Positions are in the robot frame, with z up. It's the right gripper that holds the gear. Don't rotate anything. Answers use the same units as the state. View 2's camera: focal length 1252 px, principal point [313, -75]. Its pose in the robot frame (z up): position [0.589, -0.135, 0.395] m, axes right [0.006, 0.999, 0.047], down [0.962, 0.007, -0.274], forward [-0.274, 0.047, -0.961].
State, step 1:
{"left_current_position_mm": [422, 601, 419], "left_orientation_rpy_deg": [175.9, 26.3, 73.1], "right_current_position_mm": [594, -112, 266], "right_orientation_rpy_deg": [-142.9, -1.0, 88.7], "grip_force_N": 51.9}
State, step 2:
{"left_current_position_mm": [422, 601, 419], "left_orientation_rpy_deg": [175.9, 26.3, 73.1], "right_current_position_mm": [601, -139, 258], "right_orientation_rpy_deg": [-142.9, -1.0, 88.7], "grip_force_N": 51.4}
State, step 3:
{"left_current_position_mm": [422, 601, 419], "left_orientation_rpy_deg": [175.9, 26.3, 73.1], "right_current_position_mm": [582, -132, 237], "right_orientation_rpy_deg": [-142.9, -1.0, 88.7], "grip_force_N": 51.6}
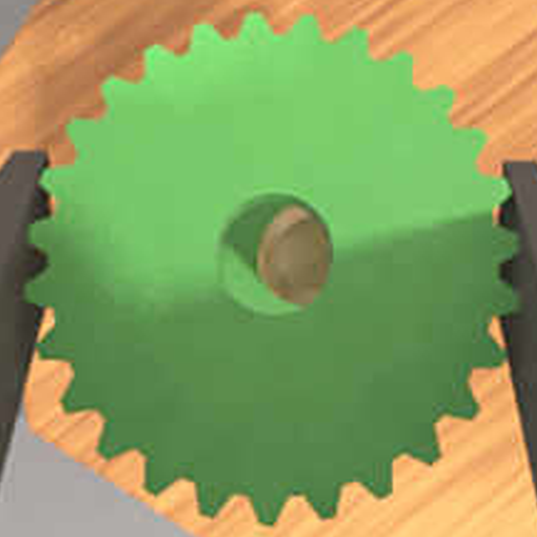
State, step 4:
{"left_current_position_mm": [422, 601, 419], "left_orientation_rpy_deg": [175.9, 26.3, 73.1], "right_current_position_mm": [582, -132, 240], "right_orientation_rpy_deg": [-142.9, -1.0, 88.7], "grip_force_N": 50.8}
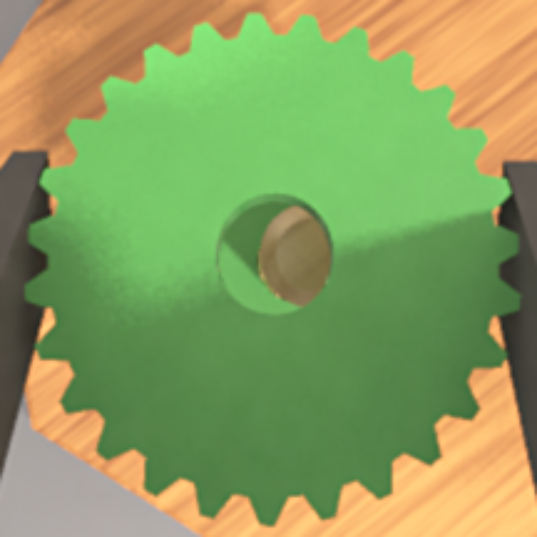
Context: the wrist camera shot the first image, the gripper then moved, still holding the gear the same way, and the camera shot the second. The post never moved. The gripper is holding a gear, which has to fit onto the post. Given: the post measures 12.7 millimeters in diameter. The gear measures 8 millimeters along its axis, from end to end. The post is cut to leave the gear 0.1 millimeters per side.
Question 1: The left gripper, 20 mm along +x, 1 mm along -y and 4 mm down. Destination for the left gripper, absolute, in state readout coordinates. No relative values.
[442, 600, 415]
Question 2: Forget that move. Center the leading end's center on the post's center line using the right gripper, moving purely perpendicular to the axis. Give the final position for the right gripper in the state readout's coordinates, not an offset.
[581, -127, 240]
